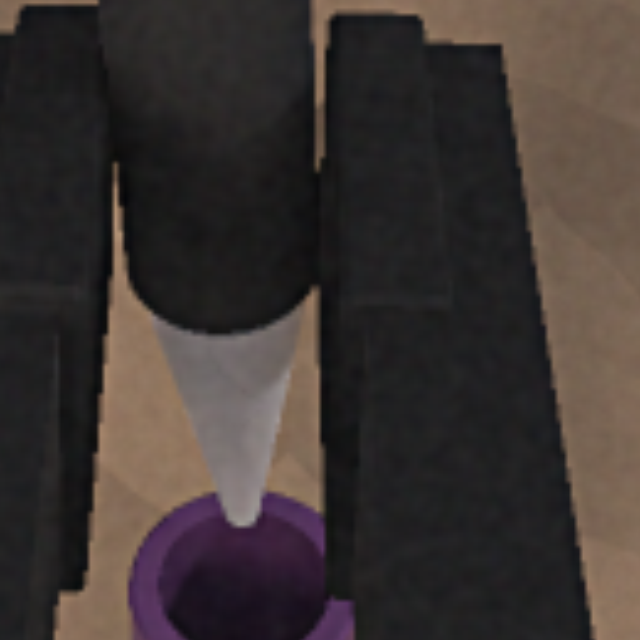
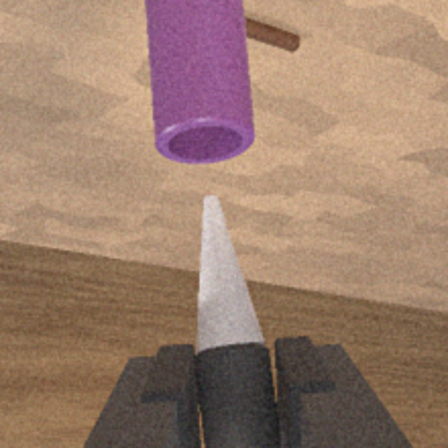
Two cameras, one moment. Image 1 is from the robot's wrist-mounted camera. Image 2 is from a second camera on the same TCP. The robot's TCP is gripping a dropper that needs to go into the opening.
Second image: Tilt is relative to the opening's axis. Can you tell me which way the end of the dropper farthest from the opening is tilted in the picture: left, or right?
Right
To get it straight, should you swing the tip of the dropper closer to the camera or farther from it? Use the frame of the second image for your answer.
farther
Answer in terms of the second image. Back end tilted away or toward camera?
away
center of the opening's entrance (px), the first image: (244, 584)
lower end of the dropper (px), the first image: (242, 513)
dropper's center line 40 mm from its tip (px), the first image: (213, 117)
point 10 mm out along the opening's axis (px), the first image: (244, 512)
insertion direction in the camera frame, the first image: [0.00, 0.62, 0.78]
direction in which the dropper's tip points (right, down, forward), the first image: [0.05, 0.70, 0.71]
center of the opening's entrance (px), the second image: (205, 143)
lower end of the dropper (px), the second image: (210, 197)
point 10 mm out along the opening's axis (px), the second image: (209, 199)
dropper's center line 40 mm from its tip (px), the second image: (241, 431)
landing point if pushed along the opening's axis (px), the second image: (206, 143)
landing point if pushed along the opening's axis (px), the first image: (241, 583)
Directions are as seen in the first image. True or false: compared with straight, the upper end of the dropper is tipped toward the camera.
False
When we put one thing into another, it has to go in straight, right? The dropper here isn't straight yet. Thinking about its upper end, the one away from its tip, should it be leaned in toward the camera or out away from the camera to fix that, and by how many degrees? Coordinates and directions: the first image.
In toward the camera, 6 degrees.
